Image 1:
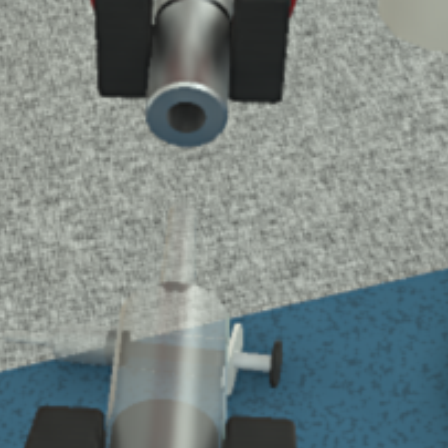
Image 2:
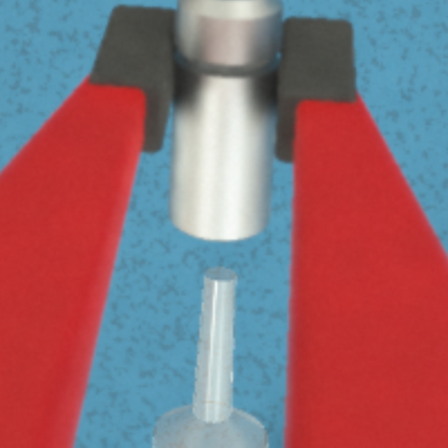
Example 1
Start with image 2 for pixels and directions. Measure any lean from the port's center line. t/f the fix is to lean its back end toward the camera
false

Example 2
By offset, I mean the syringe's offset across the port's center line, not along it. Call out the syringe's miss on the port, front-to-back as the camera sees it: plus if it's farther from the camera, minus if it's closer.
+7.2 mm
